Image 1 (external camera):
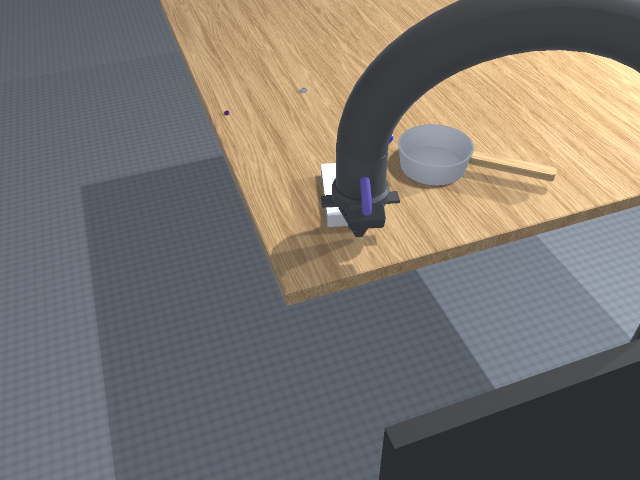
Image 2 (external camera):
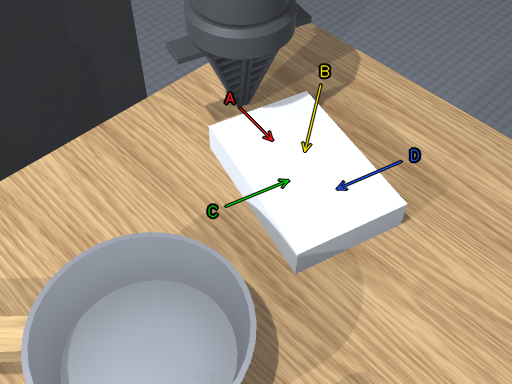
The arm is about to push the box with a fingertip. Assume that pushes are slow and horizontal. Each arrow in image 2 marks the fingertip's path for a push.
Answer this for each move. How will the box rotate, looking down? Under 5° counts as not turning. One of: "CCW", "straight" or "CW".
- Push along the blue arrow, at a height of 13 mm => CW
